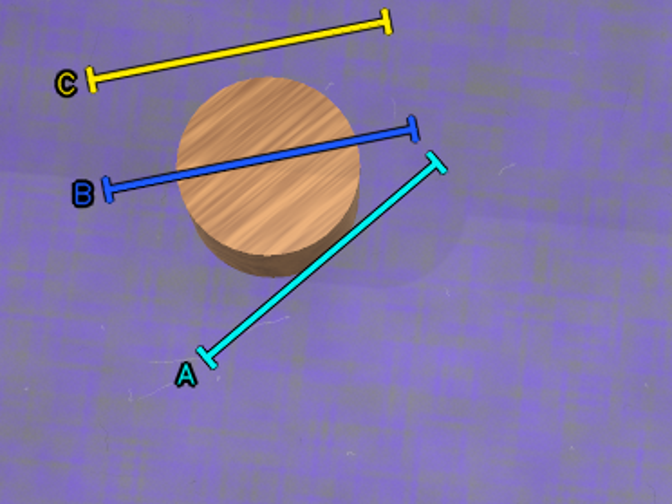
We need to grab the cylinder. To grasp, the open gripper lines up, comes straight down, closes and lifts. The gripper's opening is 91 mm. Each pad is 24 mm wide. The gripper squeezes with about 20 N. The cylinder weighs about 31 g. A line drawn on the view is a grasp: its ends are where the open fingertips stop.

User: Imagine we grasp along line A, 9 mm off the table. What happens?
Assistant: It slips out as the fingers close.
